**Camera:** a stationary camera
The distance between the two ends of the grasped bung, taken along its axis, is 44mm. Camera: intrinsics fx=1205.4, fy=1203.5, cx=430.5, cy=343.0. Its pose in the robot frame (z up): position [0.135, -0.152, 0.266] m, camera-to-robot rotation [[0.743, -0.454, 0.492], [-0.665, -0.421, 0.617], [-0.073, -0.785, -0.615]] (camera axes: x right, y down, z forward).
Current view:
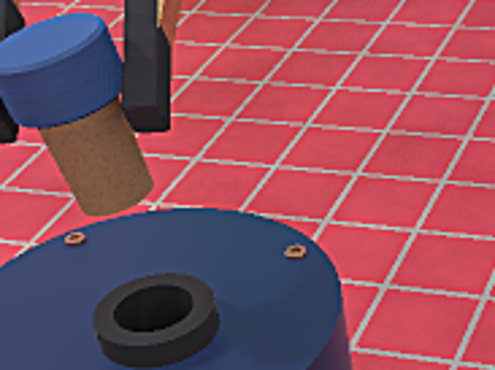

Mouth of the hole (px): (153, 308)
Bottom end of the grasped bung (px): (117, 195)
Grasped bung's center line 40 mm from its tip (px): (51, 56)
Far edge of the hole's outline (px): (148, 286)
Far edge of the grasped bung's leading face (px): (113, 179)
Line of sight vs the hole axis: 56°
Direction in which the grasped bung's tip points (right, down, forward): [0.24, 0.76, 0.60]
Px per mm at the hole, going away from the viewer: 2.1
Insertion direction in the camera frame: [0.07, 0.79, 0.61]
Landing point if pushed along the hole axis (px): (143, 291)
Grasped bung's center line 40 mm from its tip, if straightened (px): (78, 51)

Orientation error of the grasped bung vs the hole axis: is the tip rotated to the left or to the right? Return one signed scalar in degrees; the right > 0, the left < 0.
+9

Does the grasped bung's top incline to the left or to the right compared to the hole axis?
Left

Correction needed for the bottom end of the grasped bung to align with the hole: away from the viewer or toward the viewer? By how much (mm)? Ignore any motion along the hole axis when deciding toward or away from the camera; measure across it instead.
Toward, 9 mm

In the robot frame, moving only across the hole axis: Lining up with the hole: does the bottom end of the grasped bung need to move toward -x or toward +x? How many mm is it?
-x, 2 mm

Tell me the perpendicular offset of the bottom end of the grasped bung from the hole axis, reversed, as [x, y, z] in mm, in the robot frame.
[-2.3, -9.1, 0.0]

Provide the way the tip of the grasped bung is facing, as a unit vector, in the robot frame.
[0.13, -0.11, -0.99]

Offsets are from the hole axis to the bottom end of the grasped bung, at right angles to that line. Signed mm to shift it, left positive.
-1 mm

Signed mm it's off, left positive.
1 mm
